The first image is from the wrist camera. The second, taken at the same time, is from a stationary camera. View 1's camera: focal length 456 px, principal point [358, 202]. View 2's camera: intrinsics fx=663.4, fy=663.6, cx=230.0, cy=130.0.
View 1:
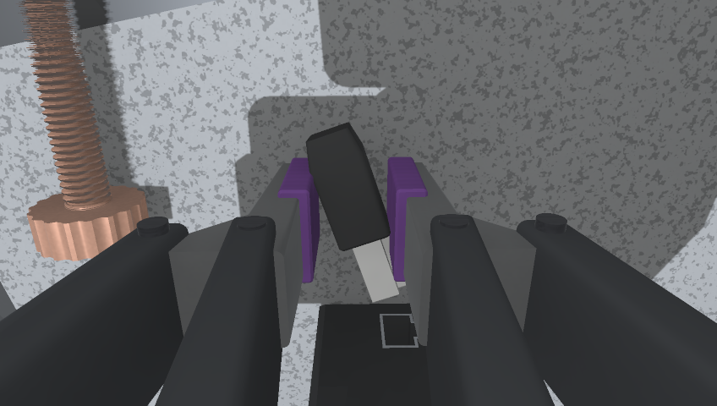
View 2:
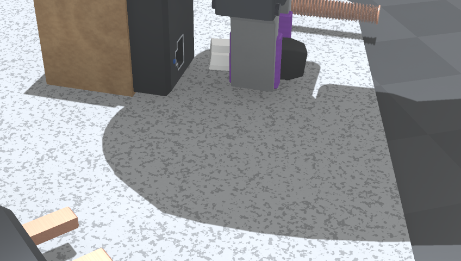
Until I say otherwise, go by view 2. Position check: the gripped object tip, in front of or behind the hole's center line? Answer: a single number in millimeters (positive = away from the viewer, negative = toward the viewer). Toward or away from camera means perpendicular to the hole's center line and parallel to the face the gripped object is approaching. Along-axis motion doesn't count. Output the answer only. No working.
+3.4

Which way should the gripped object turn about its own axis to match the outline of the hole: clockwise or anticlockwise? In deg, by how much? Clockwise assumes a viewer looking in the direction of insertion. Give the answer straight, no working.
0.0 deg

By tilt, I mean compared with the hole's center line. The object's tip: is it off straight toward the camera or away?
Toward, by 19.4°.

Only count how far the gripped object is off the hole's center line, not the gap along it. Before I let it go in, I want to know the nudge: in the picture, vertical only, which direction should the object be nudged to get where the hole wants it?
Down

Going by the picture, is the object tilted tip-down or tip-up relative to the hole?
tip-down
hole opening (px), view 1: [398, 329]
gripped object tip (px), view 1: [384, 287]
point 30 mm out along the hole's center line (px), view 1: [401, 222]
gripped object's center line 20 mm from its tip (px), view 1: [358, 214]
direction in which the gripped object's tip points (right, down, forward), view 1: [0.33, 0.91, 0.26]
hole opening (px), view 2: [180, 52]
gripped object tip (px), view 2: [210, 53]
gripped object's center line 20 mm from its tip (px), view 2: [256, 56]
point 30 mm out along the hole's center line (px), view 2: [249, 61]
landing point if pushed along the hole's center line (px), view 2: [183, 50]
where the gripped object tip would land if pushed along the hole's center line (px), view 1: [384, 328]
